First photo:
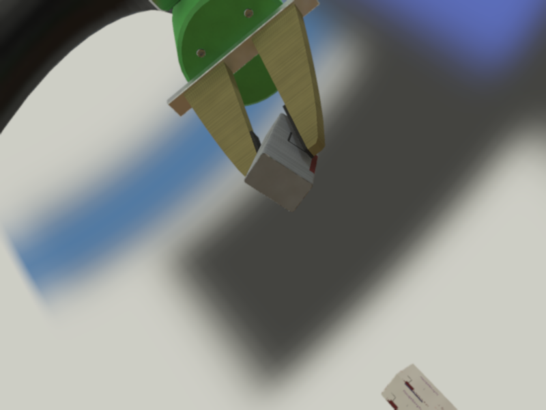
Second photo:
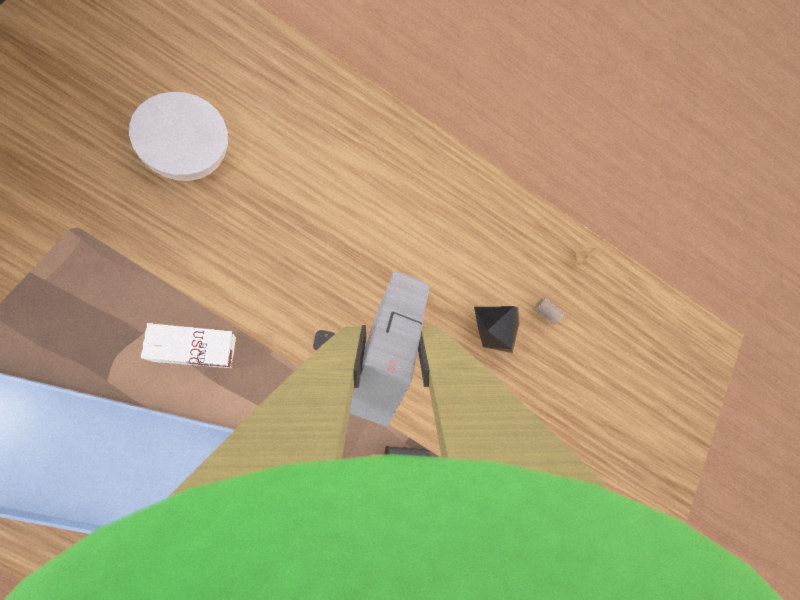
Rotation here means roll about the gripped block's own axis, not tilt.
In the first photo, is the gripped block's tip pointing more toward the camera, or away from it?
toward

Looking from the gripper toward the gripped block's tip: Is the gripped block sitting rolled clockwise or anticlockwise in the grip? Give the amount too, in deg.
clockwise, 19.6 degrees

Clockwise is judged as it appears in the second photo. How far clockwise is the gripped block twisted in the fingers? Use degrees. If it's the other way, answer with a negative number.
19.6

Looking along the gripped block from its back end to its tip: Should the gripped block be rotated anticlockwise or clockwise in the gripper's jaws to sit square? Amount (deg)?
anticlockwise, 19.6 degrees
